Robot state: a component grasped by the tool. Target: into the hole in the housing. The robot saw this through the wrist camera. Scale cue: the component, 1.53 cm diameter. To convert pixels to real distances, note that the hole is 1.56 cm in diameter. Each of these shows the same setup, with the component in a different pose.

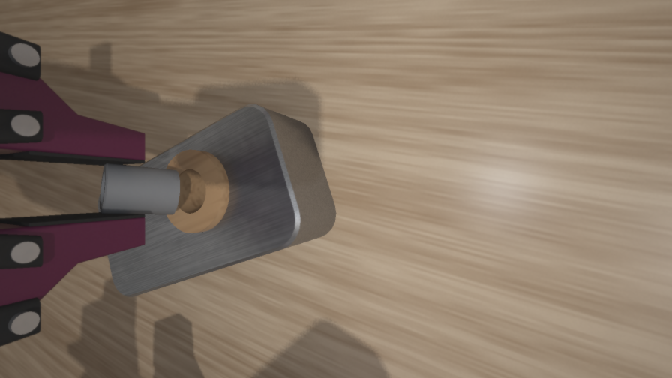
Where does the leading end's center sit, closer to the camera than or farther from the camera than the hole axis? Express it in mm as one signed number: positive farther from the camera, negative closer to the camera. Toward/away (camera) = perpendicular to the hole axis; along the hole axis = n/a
+2.3
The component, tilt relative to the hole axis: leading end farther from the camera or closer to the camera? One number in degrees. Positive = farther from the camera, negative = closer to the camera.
-25
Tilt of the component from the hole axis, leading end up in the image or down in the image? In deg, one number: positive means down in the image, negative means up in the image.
+5
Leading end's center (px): (173, 192)

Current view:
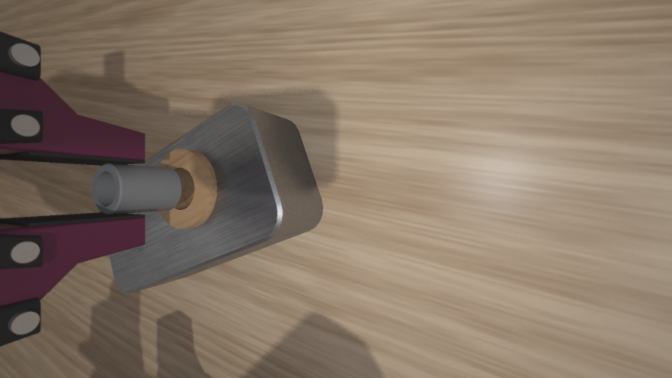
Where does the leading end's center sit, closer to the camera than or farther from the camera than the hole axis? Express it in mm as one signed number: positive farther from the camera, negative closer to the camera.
+0.1
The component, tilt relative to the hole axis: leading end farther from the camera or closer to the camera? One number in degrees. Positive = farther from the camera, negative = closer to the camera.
0
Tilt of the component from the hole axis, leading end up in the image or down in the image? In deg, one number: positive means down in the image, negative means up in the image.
0
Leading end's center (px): (166, 189)

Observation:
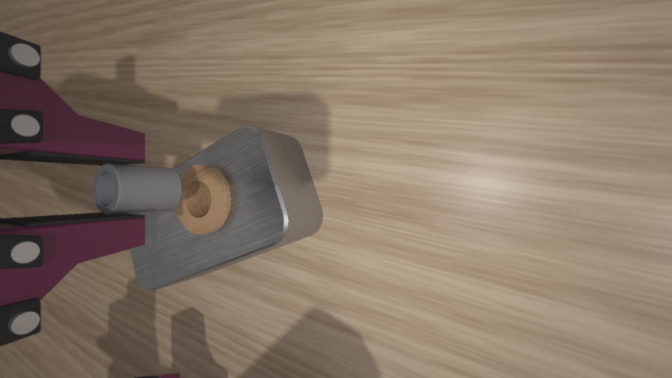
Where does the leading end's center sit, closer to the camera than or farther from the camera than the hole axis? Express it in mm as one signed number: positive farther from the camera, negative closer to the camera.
-8.3
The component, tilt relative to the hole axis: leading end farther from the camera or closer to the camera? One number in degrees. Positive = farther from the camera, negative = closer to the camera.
-2
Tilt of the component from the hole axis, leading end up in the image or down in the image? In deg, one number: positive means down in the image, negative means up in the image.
0
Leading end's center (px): (167, 189)

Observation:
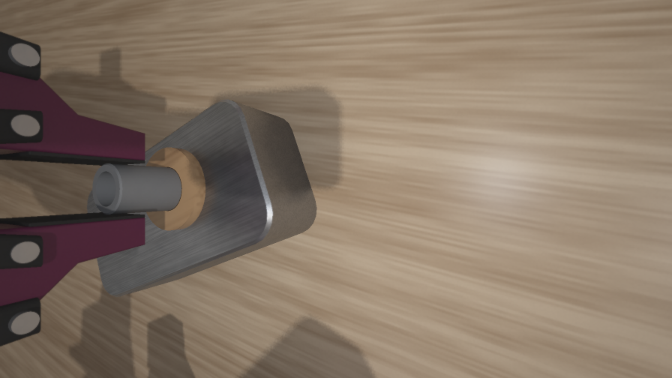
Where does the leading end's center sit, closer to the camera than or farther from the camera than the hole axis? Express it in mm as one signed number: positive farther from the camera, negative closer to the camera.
0.0
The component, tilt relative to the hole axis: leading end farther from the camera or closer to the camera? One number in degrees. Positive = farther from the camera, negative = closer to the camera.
0
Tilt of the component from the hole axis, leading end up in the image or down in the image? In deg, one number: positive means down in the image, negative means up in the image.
0
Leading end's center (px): (166, 189)

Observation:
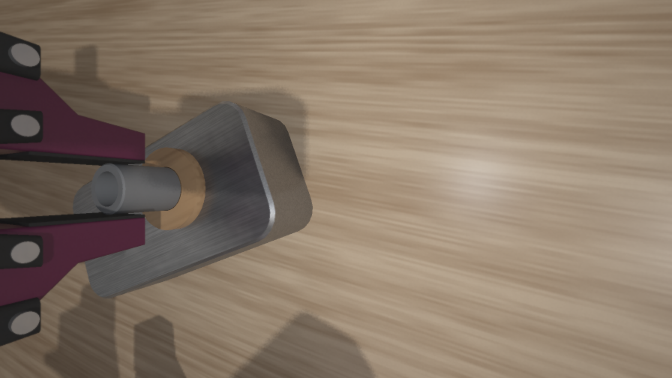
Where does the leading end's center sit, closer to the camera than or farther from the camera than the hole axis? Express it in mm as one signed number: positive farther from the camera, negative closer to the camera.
0.0
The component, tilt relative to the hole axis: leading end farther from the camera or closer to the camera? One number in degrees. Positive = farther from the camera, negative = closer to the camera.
0
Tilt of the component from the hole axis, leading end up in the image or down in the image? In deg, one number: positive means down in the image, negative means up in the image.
0
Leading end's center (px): (164, 188)

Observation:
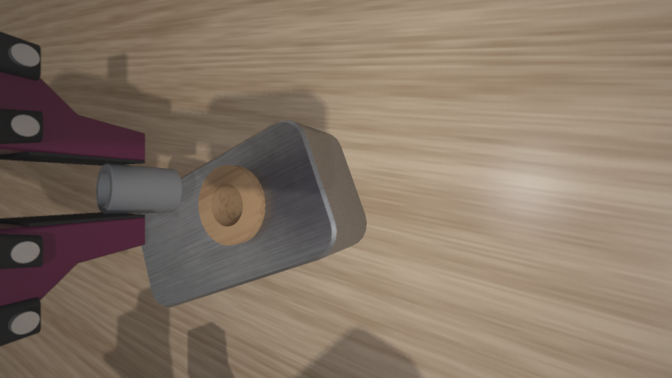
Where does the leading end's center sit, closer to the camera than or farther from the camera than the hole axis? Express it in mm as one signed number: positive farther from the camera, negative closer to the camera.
+13.0
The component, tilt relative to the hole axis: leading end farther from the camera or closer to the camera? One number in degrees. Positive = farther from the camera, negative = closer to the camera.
-11
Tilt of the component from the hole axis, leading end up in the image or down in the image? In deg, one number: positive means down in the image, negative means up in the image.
+3
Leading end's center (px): (171, 190)
